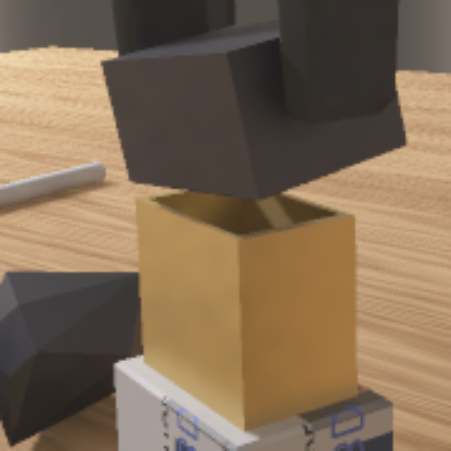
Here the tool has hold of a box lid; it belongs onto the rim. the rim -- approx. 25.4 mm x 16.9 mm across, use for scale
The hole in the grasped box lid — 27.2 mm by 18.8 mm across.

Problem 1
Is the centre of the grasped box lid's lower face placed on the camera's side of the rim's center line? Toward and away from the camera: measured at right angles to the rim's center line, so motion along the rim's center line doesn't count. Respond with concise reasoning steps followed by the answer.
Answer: Leading end at (261, 165), rim at (240, 206)
Gap along the axis ≈ 5.6 mm
Pushed straight on, it lands at (262, 209)
Its miss has a component of 4.0 px towards the camera
Scale that way ≈ 2.02 px/mm
Offset = 4.0 / 2.02 = 2.0 mm
So: yes

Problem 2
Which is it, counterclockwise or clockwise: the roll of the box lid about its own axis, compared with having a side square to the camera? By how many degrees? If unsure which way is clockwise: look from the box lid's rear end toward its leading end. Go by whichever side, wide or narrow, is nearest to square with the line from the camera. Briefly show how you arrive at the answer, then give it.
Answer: Across its leading end, its midline runs from (188, 191) to (328, 141)
Square to the camera, that would run from (175, 184) to (347, 147)
So it's rolled about 33° counterclockwise
So: counterclockwise, 33 degrees

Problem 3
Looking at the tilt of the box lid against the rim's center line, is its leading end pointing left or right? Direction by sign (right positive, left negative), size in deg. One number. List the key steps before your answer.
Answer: Leading end at (261, 165)
10 mm back along its center line: (244, 87)
If it were straight, that would be at (259, 85)
The difference has a component of 14.9 px left
At about 8.18 px/mm, that's 14.9 / 8.18 = 1.8 mm
Its rear end leans asin(1.8 / 10) = 10° that way, so its leading end points right
So: 10
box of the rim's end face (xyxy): [135, 178, 355, 240]
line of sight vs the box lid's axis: 78 degrees
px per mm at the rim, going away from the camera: 2.0
